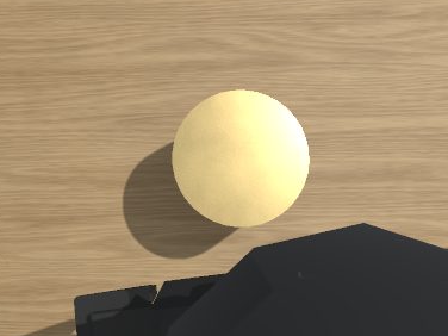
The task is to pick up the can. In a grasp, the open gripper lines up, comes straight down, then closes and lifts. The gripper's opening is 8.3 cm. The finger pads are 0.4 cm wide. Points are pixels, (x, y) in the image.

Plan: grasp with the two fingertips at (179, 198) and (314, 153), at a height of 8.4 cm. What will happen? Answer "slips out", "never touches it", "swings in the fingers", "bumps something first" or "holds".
holds
